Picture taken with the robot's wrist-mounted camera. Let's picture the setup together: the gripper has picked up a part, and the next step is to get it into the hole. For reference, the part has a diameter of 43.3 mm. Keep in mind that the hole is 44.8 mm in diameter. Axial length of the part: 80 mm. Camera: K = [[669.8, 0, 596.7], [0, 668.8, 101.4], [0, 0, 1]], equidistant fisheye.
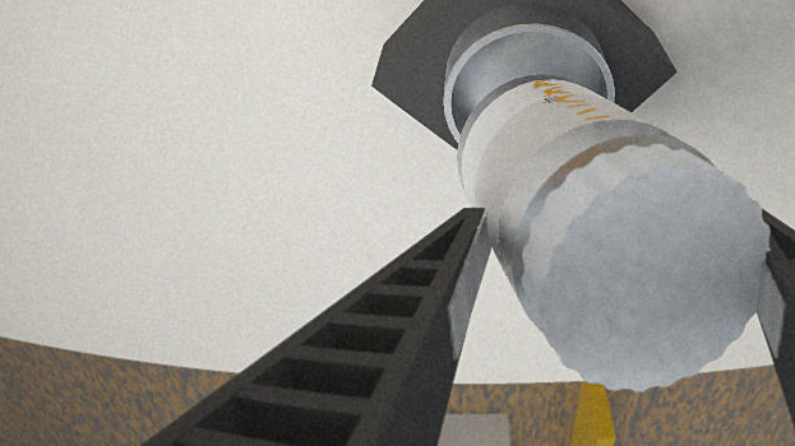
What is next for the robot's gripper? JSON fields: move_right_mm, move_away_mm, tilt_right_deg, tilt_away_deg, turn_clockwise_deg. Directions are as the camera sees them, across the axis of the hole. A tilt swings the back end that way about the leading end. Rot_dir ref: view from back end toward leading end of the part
{"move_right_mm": 0.3, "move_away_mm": -5.4, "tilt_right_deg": -12, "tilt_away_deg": 16, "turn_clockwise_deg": 0}
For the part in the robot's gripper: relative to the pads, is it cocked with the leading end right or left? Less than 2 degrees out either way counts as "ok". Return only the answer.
Left
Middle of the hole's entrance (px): x=529, y=104
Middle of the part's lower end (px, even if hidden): x=536, y=153
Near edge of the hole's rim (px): x=519, y=32
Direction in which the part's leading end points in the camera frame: [-0.34, -0.20, 0.92]
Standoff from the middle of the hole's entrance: 17 mm
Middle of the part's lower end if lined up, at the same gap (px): x=534, y=136
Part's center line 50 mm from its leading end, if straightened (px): x=557, y=286
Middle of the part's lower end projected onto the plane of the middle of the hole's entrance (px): x=531, y=120
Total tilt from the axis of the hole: 20 degrees
